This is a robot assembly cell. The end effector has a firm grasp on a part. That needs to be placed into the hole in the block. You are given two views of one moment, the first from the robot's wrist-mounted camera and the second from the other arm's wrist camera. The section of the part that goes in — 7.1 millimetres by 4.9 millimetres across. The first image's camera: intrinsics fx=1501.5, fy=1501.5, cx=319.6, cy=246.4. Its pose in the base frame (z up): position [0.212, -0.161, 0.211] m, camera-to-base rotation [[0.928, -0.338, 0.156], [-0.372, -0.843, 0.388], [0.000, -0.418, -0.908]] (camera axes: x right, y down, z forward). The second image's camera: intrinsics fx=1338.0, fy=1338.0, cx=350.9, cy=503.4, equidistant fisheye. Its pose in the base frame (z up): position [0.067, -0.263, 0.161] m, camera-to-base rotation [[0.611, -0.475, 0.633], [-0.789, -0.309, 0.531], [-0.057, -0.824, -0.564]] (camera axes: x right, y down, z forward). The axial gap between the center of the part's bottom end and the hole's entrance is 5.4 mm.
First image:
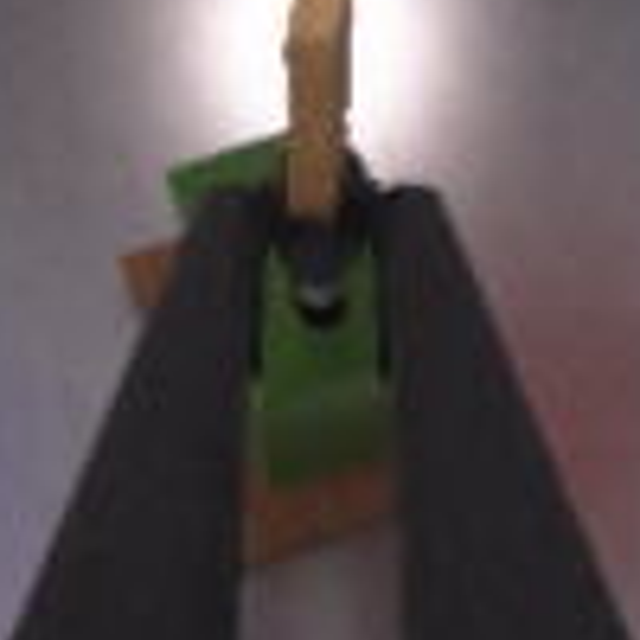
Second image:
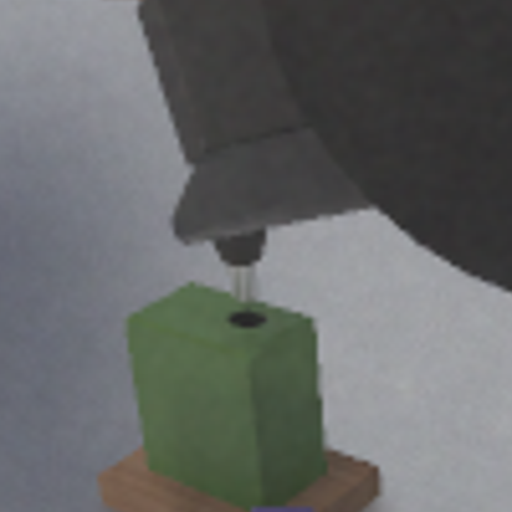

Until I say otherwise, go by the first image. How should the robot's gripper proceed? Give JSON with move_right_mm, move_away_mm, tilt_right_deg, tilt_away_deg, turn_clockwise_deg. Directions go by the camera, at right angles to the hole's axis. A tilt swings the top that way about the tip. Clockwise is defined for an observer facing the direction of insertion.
{"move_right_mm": 0.0, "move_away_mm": 0.1, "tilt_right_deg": 0, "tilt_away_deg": 0, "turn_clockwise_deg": -33}
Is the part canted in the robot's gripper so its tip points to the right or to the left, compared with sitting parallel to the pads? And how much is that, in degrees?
0°
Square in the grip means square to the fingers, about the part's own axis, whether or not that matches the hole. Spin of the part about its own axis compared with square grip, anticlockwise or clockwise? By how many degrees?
Can't tell exactly from this view: somewhere between 15° clockwise and 13° anticlockwise. A closer look or another angle would help.
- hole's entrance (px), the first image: [319, 296]
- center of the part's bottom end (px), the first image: [320, 279]
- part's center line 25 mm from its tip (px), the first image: [320, 181]
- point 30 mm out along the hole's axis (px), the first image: [319, 182]
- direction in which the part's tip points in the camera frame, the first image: [0.00, 0.42, 0.91]
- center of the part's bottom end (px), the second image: [244, 294]
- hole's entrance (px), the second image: [247, 319]
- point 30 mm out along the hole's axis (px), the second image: [232, 177]
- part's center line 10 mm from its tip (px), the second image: [240, 248]
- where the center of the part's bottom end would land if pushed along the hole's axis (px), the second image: [247, 319]
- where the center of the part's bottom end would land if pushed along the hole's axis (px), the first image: [320, 297]
